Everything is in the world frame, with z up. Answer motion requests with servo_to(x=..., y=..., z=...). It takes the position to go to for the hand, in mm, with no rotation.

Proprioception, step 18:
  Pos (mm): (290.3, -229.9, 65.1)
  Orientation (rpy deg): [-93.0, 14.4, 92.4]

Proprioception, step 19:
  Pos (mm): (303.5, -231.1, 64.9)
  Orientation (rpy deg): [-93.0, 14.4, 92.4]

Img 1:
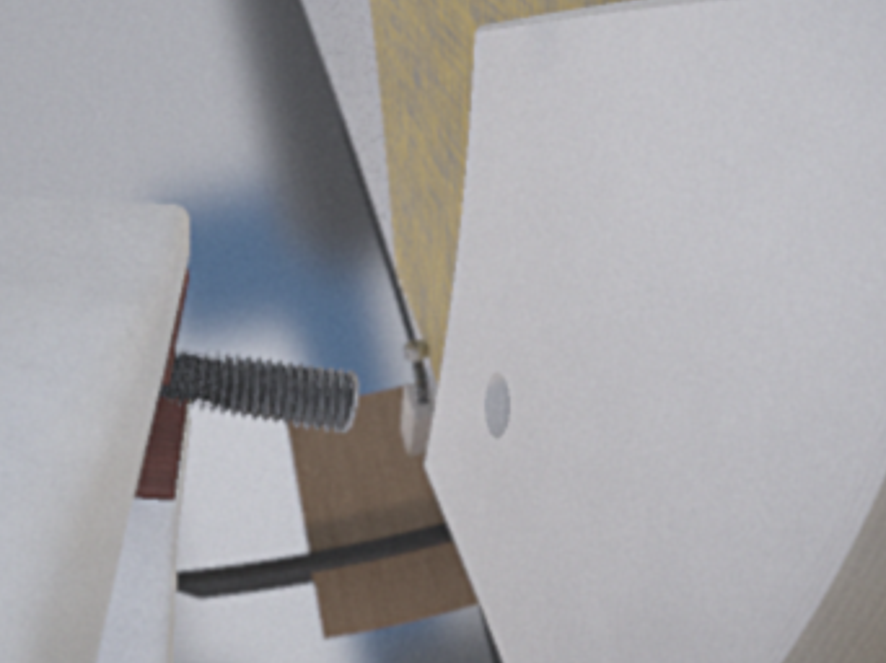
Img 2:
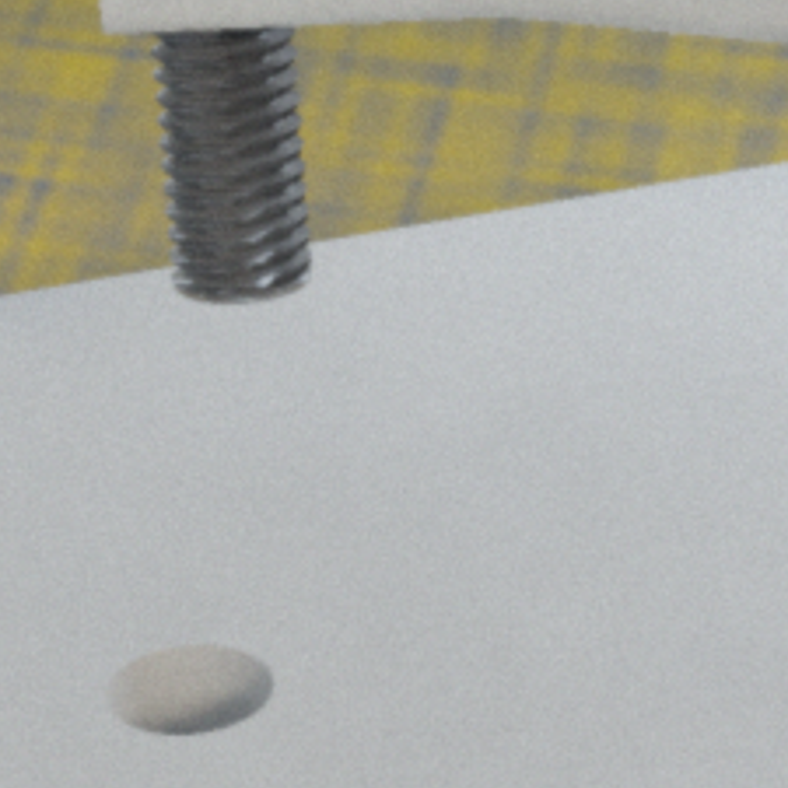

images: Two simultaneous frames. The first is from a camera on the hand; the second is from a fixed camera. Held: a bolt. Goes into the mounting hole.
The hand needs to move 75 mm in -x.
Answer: servo_to(x=228.5, y=-231.1, z=64.9)
